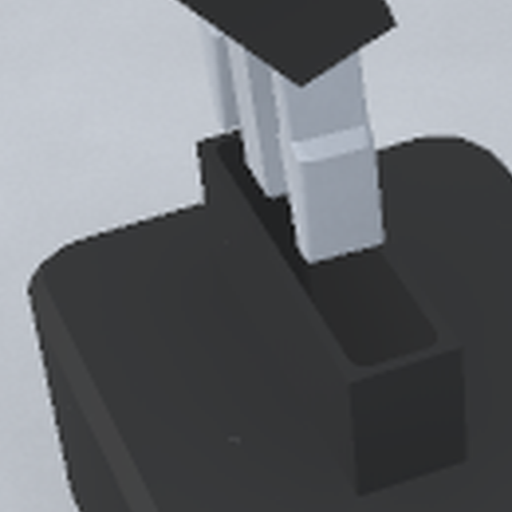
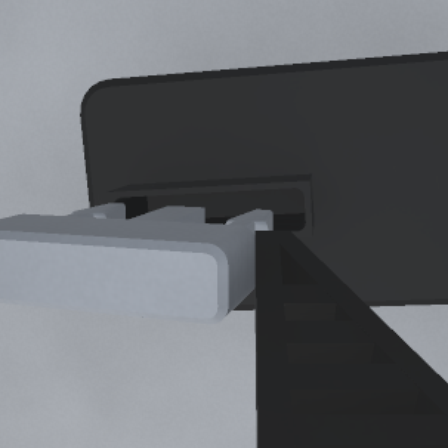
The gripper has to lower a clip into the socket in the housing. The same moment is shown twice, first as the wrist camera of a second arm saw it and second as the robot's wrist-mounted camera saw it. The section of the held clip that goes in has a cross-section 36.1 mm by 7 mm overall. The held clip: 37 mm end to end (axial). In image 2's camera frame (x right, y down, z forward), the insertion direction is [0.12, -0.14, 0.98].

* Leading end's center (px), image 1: (294, 175)
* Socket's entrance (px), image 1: (321, 238)
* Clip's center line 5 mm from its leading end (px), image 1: (287, 126)
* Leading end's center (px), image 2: (187, 225)
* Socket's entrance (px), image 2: (207, 214)
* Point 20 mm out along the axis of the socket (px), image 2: (184, 233)
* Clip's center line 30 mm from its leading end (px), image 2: (104, 262)
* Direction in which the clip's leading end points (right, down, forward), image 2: [0.29, -0.14, 0.95]
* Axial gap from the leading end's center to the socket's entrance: 5.6 mm
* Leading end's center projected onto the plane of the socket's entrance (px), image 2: (194, 220)
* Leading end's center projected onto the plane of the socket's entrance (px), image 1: (299, 224)
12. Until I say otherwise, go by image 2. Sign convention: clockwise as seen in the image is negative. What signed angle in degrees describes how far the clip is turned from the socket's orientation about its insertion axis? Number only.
-4
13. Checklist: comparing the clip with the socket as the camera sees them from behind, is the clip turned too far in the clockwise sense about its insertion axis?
Yes
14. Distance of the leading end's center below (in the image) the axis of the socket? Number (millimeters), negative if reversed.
1.2
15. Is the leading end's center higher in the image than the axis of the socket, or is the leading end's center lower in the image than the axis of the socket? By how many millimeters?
Lower, 1.2 mm
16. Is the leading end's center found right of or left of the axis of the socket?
Left
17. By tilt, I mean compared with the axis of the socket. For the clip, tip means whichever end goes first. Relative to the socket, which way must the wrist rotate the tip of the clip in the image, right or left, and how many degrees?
Left, 10 degrees
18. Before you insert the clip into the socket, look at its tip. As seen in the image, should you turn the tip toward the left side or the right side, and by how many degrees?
The left side, 10 degrees
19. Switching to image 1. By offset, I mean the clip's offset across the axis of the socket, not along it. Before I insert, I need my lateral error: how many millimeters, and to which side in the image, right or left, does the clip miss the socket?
1.8 mm, left
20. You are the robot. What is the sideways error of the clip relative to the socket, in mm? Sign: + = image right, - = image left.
-1.8 mm
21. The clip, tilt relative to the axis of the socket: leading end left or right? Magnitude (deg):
Right, 3 deg
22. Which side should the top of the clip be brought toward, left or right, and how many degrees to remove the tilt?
Right, 3°
